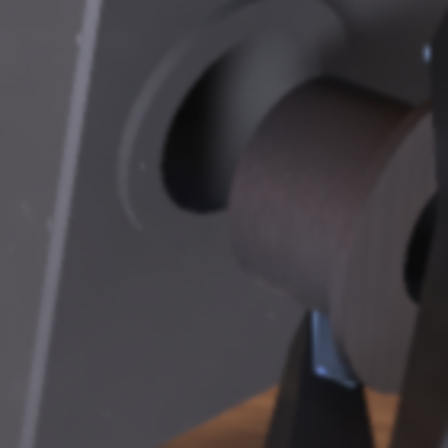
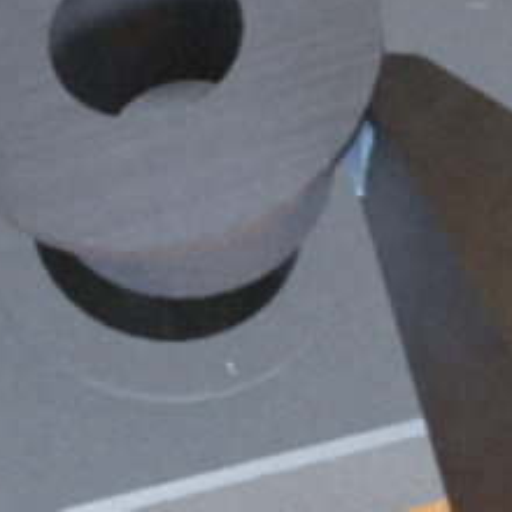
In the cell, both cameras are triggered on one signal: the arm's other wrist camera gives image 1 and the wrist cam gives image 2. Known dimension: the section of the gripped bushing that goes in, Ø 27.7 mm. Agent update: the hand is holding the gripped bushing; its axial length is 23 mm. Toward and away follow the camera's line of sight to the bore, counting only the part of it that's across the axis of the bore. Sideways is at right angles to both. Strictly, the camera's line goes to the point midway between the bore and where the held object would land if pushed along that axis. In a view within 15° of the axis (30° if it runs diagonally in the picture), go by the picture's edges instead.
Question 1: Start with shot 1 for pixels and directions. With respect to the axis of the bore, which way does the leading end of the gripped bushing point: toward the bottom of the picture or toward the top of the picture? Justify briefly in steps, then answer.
Leading end at x=304, y=179
20 mm back along its center line: x=428, y=234
If it were straight, that would be at x=415, y=267
The difference has a component of 33.9 px toward the top of the picture
At about 8.51 px/mm, that's 33.9 / 8.51 = 4.0 mm
Its back end leans asin(4.0 / 20) = 12° that way, so its leading end points toward the bottom of the picture
=> down
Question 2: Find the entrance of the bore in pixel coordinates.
x=245, y=122
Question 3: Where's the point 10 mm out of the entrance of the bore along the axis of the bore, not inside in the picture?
x=294, y=161
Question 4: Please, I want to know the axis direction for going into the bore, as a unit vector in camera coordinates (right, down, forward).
[-0.69, -0.39, 0.61]
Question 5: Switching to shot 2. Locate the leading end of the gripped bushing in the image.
x=185, y=155
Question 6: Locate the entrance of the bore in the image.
x=166, y=206
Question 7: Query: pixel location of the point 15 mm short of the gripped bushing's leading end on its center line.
x=159, y=77
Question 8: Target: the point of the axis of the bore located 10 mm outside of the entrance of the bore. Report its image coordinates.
x=172, y=165
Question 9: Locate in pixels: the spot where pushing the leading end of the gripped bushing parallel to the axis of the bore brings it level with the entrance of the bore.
x=177, y=209
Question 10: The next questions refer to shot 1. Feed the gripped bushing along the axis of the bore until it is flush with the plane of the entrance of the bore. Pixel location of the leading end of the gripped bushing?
x=240, y=129
